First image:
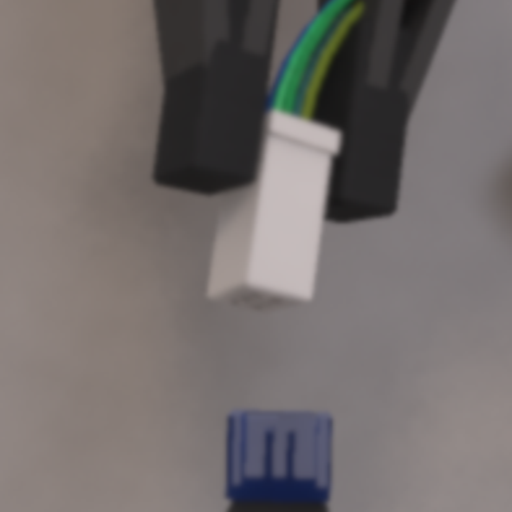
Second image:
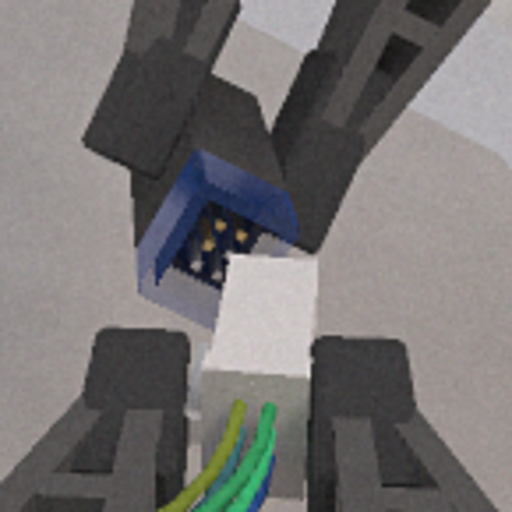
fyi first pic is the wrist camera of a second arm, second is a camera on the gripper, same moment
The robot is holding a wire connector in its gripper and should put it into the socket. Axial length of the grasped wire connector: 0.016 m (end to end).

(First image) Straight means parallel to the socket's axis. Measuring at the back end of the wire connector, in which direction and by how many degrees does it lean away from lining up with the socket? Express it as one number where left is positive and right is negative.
-6°

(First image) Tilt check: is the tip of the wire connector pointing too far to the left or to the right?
left

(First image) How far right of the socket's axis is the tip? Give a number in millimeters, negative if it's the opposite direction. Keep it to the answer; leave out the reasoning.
-2.4

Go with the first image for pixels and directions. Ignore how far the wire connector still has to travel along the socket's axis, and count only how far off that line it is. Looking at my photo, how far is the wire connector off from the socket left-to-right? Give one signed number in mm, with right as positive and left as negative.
-2.4 mm

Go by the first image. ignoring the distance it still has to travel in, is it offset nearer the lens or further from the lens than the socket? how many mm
nearer the lens, 2.5 mm

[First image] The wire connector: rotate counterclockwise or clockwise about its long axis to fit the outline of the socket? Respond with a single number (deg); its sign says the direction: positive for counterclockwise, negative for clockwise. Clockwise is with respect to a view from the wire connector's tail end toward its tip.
-28

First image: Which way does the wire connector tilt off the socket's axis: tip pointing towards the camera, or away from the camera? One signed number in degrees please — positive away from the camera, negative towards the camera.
-11

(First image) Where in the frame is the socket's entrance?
(280, 413)

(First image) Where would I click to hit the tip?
(257, 300)

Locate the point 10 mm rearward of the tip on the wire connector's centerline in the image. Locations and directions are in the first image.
(272, 196)

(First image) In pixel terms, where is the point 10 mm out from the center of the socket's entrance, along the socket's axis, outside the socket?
(283, 306)

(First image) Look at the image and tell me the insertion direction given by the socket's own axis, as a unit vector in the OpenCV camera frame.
[-0.02, 1.00, 0.00]

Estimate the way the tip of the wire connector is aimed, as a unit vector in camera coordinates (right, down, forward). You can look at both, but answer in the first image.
[-0.13, 0.97, -0.19]

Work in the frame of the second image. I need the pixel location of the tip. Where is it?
(273, 303)

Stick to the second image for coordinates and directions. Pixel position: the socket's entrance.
(218, 261)

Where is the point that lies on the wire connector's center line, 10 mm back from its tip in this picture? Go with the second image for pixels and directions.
(261, 382)

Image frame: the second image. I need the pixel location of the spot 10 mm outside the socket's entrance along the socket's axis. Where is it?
(229, 316)

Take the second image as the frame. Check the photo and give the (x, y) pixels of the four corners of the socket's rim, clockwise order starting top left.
(208, 198), (281, 234), (228, 322), (155, 287)

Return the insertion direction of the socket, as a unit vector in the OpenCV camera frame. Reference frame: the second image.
[-0.07, -0.29, 0.95]

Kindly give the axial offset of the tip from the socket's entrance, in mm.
10.4

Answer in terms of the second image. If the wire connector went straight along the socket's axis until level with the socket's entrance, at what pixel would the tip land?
(259, 247)

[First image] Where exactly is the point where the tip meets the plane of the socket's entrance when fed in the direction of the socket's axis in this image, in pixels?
(254, 414)

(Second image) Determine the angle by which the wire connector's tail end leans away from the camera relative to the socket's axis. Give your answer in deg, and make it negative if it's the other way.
4

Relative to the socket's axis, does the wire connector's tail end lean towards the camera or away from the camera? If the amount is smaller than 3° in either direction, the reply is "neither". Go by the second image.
away

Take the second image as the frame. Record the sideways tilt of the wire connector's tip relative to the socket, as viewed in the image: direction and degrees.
Right, 12°

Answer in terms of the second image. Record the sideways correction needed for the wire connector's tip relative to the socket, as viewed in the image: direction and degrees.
Left, 12°
